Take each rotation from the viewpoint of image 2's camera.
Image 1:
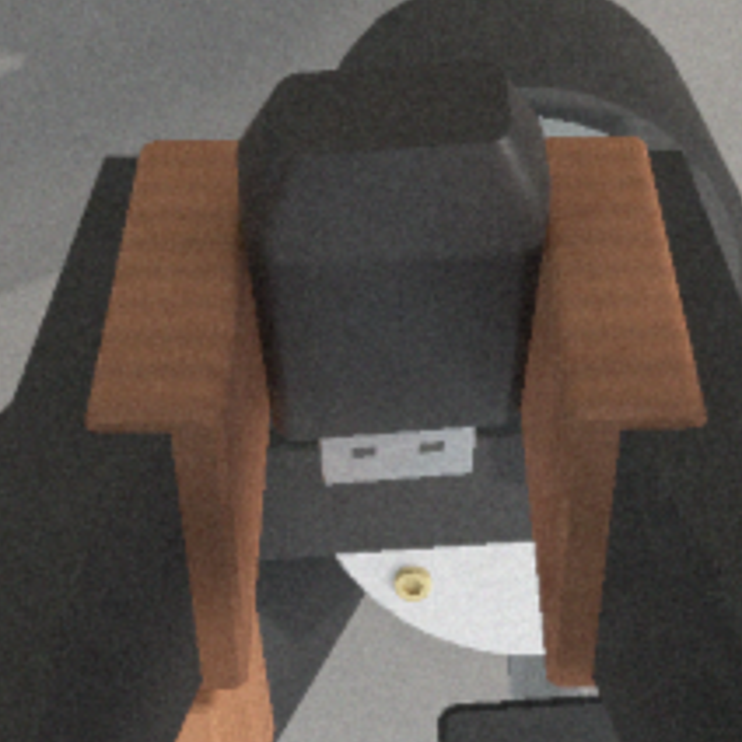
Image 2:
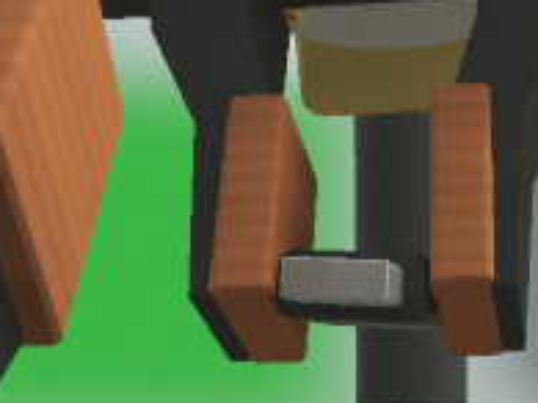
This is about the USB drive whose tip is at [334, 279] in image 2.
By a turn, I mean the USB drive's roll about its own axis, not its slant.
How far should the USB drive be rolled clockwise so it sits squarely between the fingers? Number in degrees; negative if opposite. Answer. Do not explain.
-4.5
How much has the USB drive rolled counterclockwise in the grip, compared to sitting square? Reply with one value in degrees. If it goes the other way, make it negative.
-4.5
